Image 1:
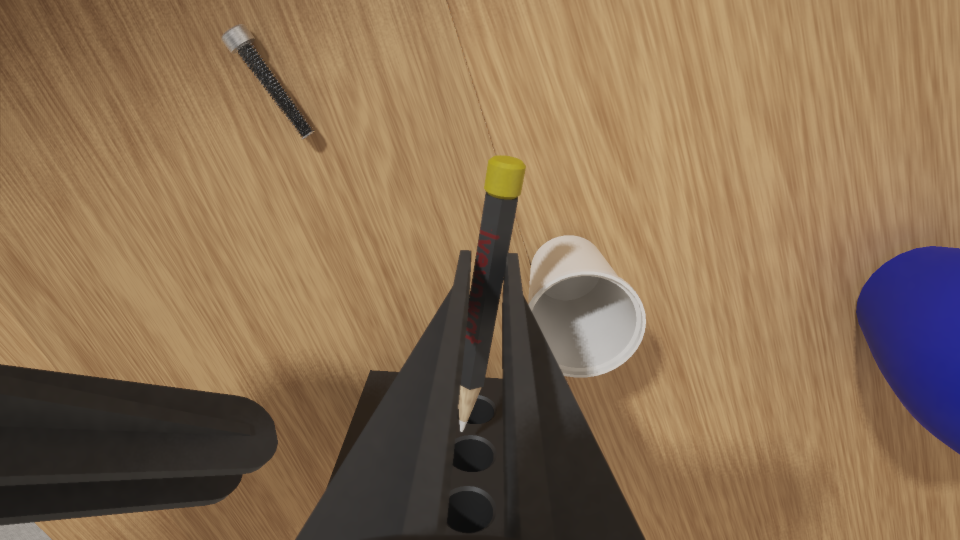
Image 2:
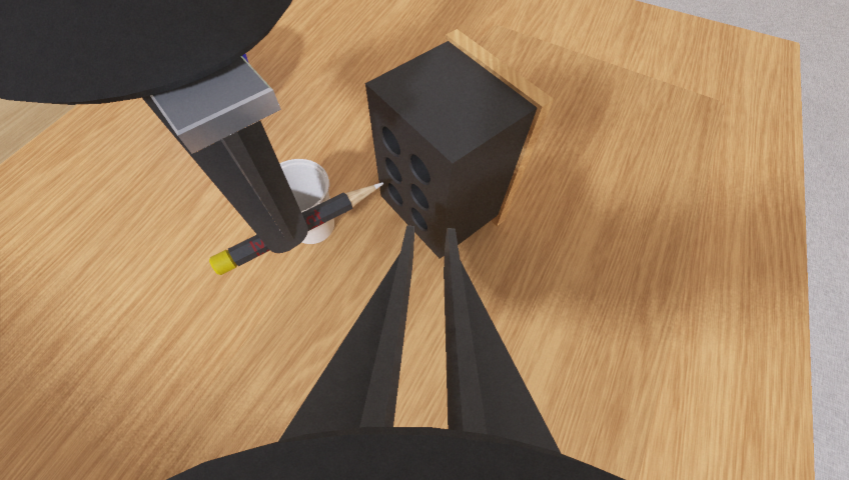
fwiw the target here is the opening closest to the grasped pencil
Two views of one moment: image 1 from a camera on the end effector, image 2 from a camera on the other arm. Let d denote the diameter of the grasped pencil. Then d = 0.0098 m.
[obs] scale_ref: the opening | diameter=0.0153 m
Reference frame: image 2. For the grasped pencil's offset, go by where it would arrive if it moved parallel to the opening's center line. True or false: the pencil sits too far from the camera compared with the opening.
False
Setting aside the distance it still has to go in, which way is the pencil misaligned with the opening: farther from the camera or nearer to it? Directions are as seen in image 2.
Nearer
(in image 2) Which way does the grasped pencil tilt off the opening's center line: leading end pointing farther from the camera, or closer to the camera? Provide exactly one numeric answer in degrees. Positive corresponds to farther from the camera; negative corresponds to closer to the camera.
-1
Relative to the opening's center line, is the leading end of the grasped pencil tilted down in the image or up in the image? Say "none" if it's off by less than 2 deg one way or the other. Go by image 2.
Down
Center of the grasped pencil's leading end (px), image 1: (461, 430)
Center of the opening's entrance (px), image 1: (471, 452)
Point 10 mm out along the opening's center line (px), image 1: (472, 429)
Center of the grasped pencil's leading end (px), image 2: (383, 183)
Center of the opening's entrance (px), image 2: (392, 170)
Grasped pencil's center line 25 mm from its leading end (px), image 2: (342, 203)
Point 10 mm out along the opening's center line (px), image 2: (378, 179)
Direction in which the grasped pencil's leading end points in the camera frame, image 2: [0.82, -0.47, 0.32]
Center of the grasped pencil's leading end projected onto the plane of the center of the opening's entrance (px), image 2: (396, 174)
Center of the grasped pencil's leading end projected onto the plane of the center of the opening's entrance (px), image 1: (460, 452)
